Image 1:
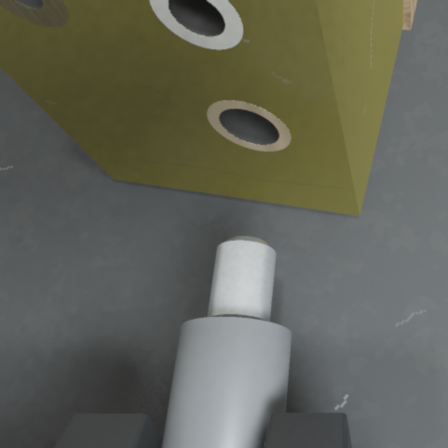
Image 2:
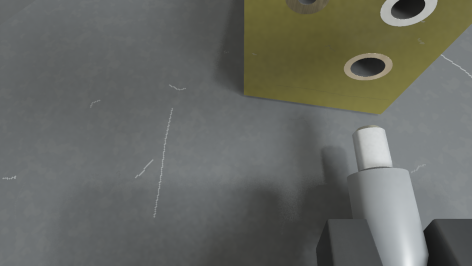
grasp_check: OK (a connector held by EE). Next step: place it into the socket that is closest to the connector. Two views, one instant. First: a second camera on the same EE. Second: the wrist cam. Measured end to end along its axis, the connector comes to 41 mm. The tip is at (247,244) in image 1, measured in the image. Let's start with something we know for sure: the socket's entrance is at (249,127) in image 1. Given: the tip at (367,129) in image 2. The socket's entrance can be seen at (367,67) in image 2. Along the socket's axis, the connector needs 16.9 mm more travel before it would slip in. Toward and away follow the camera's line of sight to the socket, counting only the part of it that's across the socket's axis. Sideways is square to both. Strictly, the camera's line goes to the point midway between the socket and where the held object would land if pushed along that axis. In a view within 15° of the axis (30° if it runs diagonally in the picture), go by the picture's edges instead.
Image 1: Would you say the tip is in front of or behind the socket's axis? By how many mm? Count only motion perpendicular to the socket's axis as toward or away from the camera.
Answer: behind, 5.2 mm
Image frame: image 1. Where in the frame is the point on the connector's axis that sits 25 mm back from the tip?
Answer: (228,409)
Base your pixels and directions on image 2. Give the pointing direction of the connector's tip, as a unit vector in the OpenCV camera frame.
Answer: [0.00, -0.92, 0.39]
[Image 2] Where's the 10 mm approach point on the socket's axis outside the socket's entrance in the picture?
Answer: (367,96)
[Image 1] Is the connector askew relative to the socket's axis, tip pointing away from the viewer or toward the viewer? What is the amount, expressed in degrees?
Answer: away, 5°
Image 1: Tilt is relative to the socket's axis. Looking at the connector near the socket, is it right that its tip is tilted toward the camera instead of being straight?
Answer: No
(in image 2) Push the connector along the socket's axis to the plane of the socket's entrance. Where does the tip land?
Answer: (367,81)
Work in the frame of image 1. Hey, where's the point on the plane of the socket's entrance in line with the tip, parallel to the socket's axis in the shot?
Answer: (275,153)
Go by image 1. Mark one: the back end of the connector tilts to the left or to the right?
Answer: right
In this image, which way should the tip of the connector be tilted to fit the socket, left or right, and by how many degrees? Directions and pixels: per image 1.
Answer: Right, 9 degrees
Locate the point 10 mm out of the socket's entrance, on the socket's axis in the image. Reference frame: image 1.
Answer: (231,182)
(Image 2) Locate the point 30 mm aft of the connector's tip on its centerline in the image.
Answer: (388,237)
